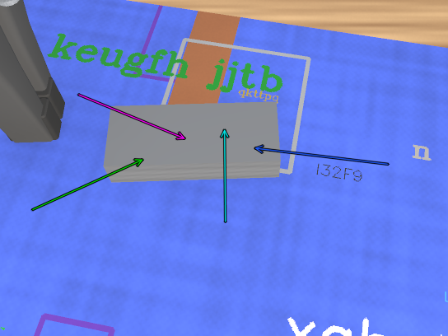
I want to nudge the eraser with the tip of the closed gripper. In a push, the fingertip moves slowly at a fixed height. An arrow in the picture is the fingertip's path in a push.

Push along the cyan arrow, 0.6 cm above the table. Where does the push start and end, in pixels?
From (225, 221) to (224, 130)

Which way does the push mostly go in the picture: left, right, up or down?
up

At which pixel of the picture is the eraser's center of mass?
(194, 141)

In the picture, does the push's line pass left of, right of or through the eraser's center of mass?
Right of it

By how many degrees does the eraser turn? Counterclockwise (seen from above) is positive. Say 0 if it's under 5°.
38
